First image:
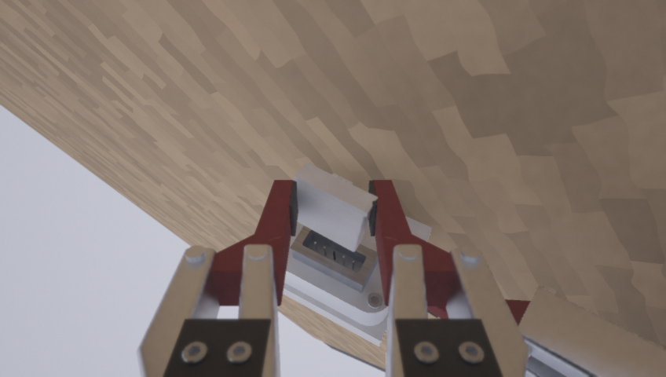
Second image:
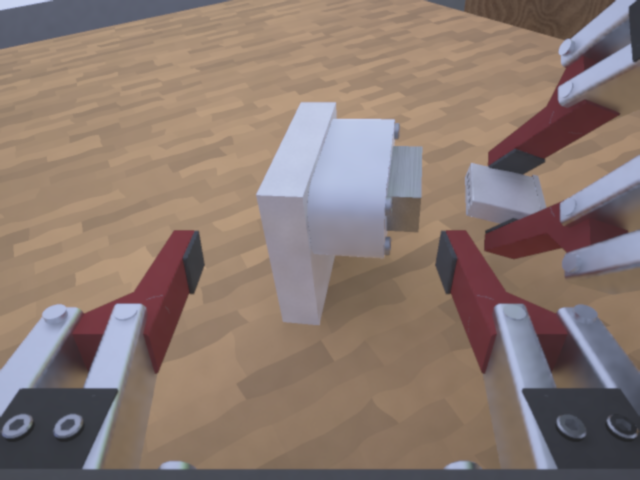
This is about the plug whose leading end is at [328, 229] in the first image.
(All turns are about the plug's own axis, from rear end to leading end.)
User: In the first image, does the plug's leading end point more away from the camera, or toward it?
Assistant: away

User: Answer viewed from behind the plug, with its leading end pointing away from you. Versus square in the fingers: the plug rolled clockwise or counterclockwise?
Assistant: clockwise
